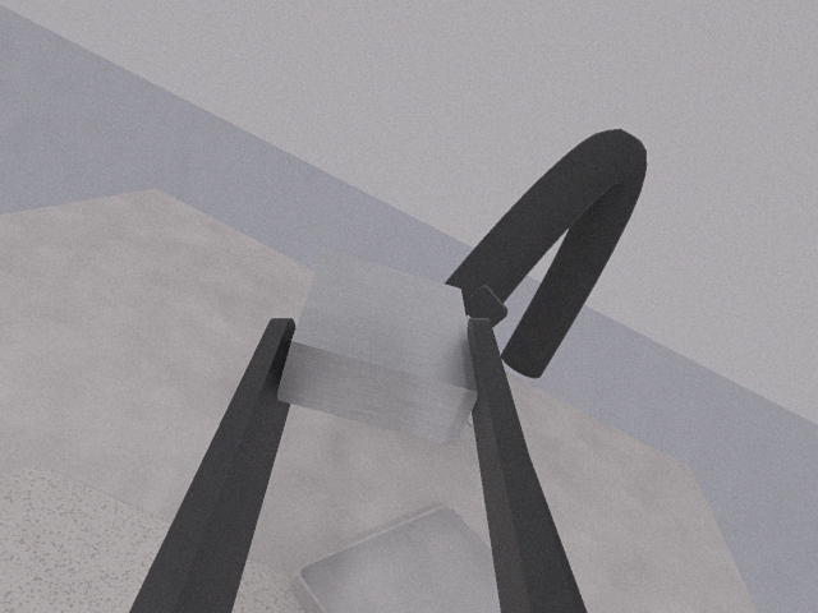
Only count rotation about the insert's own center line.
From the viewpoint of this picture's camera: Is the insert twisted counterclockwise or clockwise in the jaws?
clockwise
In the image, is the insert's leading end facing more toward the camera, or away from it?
away
